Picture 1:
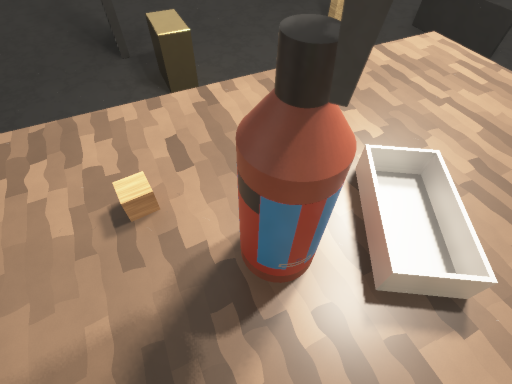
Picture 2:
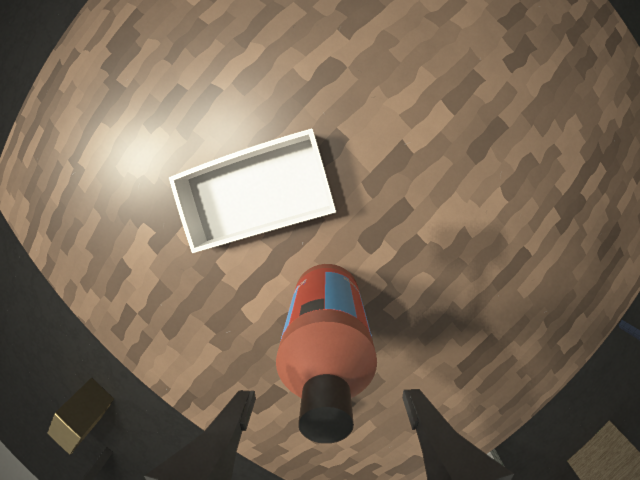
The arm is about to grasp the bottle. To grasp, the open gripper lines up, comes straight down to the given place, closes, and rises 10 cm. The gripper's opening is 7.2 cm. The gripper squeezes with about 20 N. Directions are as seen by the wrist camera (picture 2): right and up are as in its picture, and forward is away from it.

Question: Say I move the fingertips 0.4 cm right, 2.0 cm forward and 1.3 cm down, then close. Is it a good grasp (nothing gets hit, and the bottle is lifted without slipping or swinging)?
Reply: Yes.

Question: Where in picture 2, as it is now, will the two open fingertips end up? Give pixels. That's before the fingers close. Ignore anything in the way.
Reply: (271, 399) and (399, 397)

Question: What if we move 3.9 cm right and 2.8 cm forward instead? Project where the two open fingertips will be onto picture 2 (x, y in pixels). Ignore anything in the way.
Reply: (332, 373) and (452, 365)

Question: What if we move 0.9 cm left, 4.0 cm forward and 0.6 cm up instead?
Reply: (253, 354) and (372, 355)
